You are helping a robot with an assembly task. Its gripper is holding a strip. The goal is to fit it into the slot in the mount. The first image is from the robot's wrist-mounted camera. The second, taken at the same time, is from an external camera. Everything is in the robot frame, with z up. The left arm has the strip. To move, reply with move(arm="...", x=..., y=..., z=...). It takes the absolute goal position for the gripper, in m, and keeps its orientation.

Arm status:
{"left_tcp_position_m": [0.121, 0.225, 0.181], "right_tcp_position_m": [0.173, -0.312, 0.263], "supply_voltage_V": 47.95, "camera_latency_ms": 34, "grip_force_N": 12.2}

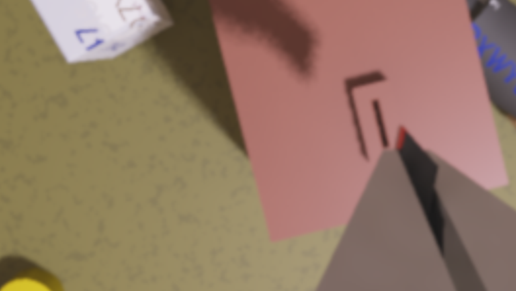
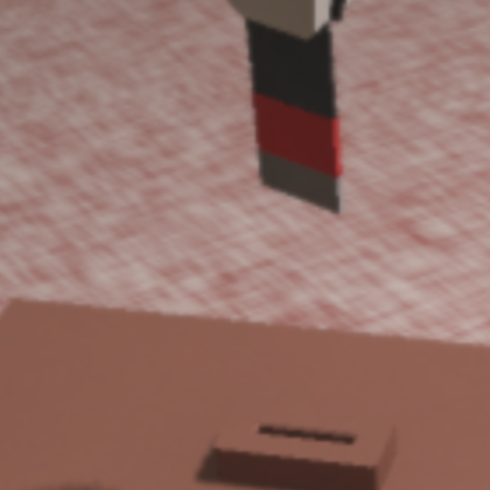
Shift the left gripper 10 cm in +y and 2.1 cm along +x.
move(arm="left", x=0.142, y=0.325, z=0.181)
